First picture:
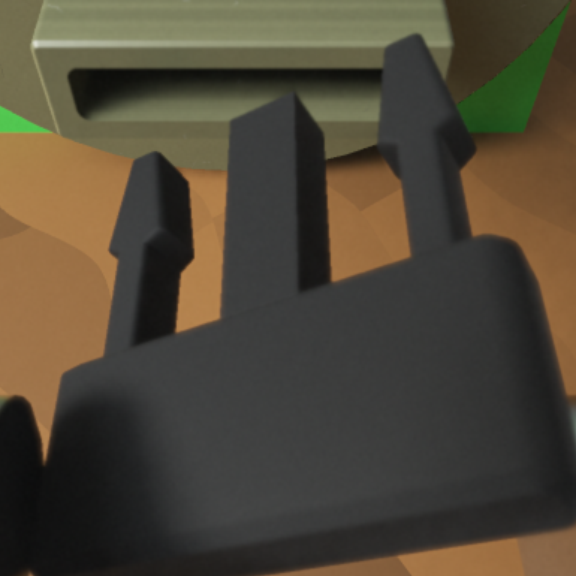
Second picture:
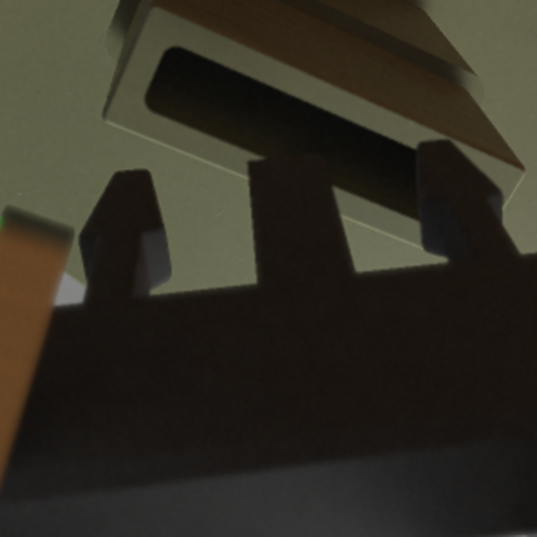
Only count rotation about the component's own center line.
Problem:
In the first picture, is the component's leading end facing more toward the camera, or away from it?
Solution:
Away

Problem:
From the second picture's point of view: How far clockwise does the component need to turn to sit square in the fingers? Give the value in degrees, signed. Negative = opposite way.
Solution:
+30.1
